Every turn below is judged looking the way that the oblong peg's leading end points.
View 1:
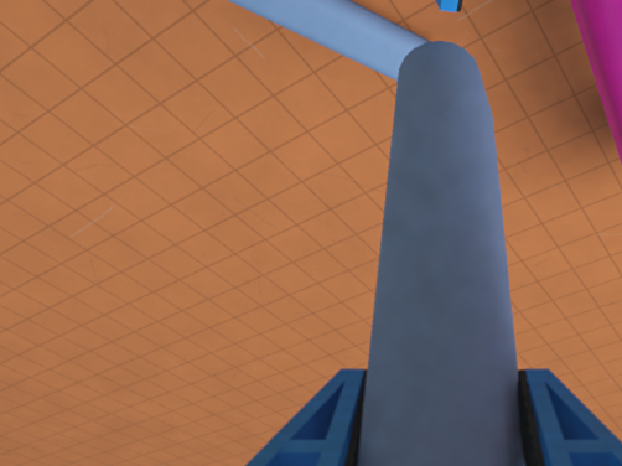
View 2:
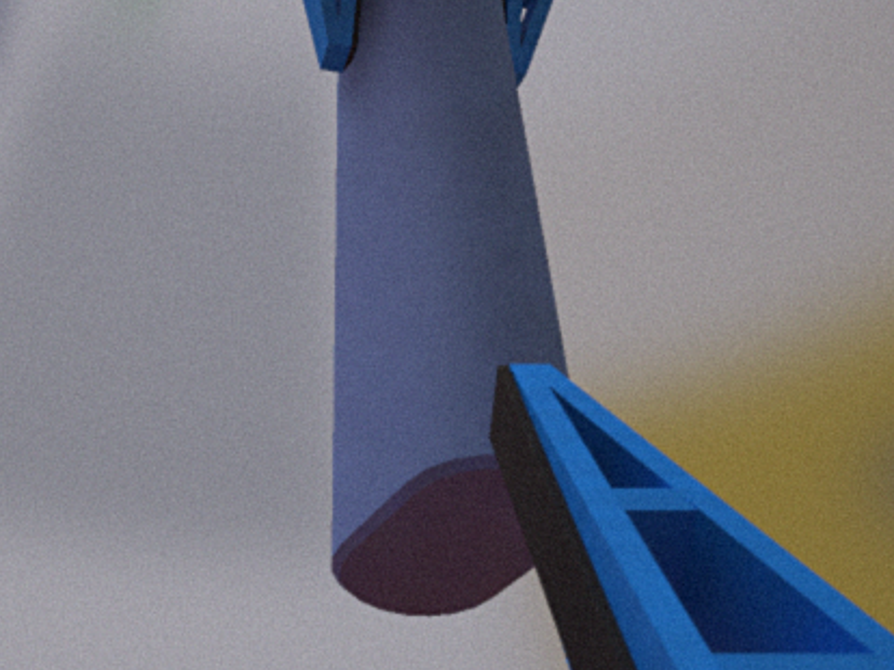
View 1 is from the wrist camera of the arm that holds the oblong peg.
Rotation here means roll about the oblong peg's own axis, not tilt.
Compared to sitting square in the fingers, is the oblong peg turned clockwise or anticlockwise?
anticlockwise
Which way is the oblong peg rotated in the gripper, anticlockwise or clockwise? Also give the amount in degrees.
anticlockwise, 17 degrees
